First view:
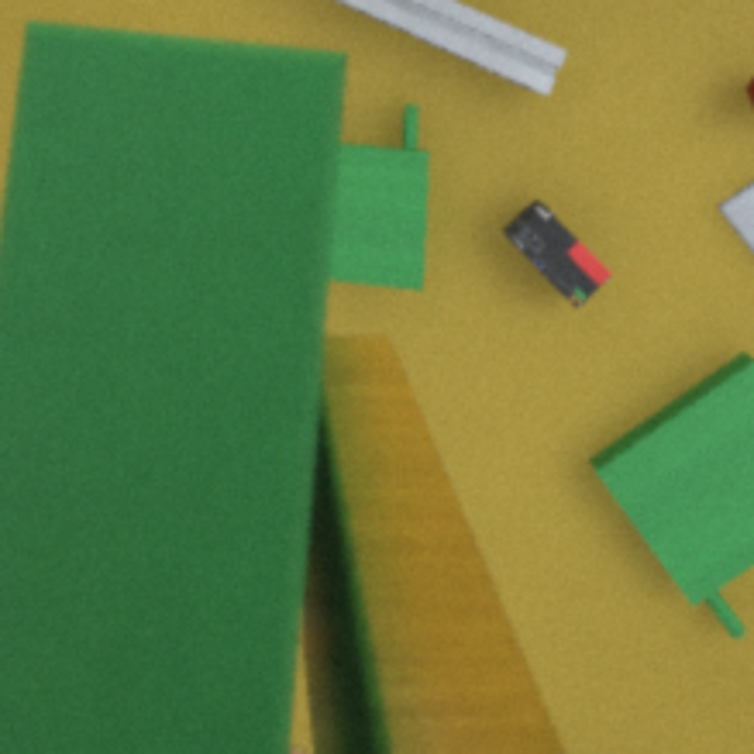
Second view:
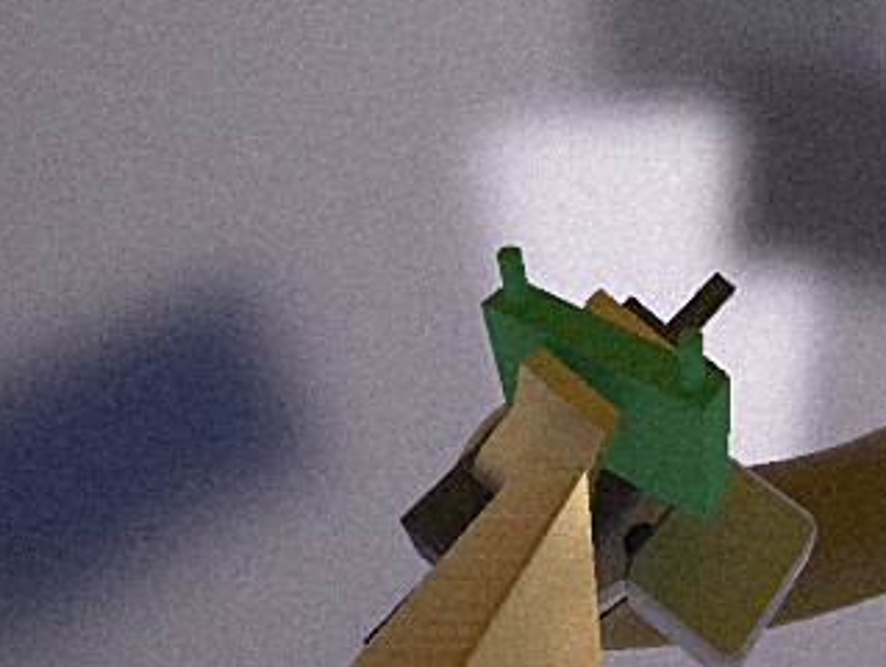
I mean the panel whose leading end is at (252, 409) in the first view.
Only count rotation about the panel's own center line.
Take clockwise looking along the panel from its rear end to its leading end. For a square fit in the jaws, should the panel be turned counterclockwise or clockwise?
counterclockwise
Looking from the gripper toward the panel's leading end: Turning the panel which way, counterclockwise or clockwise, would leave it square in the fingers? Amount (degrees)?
6° counterclockwise
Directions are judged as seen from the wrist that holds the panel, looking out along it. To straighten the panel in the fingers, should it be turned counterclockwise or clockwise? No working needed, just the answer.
counterclockwise
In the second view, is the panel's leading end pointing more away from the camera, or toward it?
toward
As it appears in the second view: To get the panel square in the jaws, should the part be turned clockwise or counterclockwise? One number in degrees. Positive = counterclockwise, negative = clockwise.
-6
